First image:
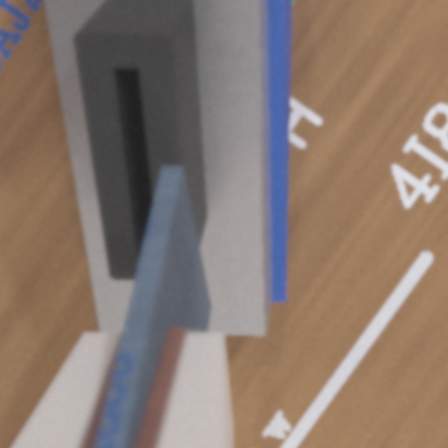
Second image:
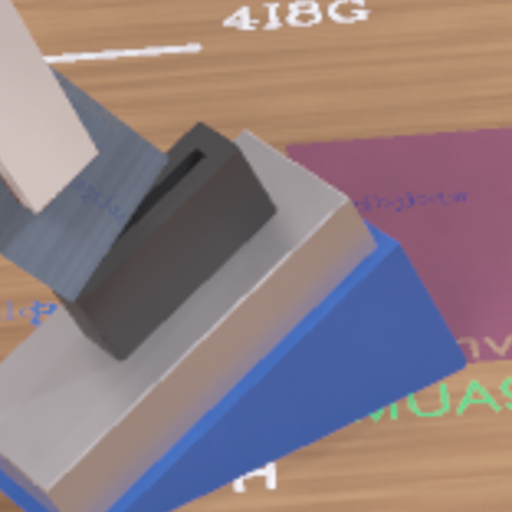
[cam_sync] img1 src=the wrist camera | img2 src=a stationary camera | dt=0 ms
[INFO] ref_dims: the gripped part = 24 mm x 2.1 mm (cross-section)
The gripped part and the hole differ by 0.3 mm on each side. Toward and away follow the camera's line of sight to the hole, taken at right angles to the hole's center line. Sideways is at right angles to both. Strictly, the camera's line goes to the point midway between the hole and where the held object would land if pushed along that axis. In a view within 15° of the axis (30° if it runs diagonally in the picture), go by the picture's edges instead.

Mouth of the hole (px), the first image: (137, 168)
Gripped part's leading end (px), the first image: (189, 242)
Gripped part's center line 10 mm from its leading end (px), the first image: (175, 316)
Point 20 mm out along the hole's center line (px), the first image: (88, 275)
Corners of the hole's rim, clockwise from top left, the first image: (113, 67), (138, 68), (159, 256), (137, 256)
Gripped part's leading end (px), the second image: (117, 228)
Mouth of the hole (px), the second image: (139, 210)
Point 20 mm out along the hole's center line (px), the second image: (76, 117)
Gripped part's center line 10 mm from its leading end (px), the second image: (73, 196)
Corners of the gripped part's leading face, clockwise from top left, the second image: (161, 152), (170, 158), (73, 303), (64, 297)
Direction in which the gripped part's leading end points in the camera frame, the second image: [0.54, 0.33, 0.77]
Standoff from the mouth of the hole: 6 mm
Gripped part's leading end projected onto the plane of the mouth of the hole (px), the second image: (137, 256)
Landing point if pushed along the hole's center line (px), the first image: (198, 211)
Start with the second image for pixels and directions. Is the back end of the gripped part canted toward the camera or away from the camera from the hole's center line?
Toward
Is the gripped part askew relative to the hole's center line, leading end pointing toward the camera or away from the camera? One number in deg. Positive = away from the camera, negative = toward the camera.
4
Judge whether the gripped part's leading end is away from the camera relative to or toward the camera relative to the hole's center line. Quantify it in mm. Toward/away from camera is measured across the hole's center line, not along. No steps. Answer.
Toward, 8 mm
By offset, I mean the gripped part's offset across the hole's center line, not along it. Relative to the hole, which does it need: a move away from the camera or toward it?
away
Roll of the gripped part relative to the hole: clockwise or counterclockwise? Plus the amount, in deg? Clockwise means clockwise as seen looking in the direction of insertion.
Counterclockwise, 2°
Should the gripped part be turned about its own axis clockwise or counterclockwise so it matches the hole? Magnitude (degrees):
Clockwise, 2°
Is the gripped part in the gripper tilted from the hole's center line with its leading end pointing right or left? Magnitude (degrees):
Right, 15°
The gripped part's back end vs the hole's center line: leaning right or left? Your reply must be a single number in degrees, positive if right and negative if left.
-15
